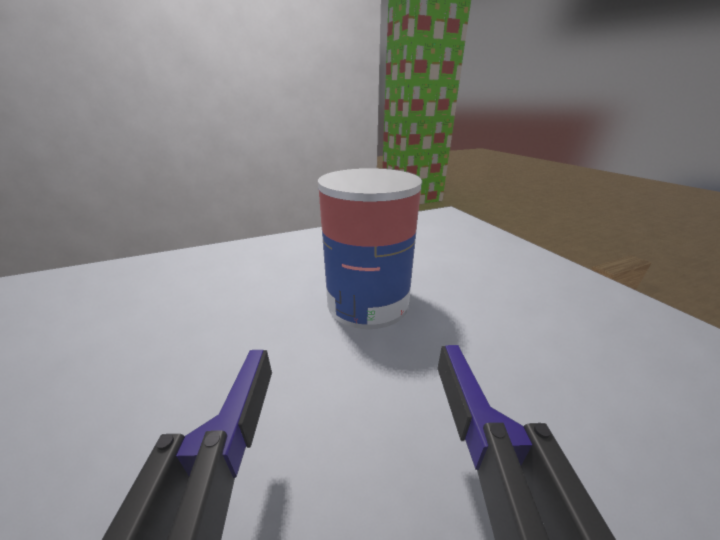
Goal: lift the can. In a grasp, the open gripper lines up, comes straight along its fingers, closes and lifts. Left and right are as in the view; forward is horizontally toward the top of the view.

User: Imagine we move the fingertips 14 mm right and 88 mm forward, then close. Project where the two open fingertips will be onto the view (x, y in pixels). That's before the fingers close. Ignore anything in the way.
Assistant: (322, 266) and (430, 265)

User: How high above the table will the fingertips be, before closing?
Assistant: 55 mm

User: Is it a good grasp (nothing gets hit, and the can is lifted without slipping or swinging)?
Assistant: No

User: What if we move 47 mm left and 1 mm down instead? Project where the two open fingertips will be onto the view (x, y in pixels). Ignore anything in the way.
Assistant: (169, 362) and (339, 358)

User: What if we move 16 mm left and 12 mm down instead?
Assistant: (241, 378) and (403, 374)
